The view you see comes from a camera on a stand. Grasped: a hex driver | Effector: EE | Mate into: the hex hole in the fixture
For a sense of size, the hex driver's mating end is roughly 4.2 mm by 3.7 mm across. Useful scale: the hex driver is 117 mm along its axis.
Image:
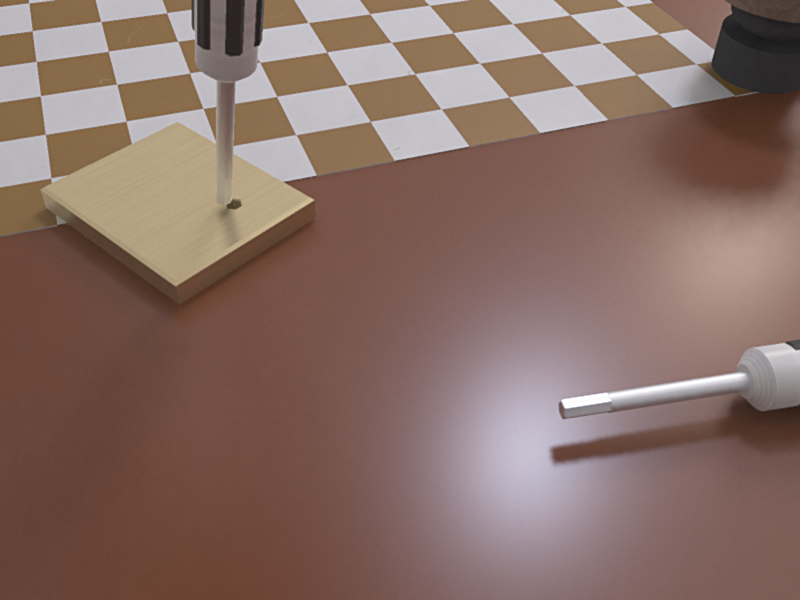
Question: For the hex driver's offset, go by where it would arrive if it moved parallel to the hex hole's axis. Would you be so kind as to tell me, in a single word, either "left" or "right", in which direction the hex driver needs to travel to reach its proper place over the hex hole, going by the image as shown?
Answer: right

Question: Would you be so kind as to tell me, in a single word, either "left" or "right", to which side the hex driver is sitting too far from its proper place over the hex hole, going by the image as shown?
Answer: left

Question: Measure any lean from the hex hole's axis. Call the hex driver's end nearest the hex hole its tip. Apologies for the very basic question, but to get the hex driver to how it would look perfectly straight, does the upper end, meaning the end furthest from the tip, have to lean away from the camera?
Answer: Yes

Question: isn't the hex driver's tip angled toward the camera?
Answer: no

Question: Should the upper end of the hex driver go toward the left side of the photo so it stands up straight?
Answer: Yes

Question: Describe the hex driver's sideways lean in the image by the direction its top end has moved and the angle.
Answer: Right, 6.7°

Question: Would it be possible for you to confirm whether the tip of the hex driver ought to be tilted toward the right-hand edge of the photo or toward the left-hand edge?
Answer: It ought to be tilted toward the right-hand edge.
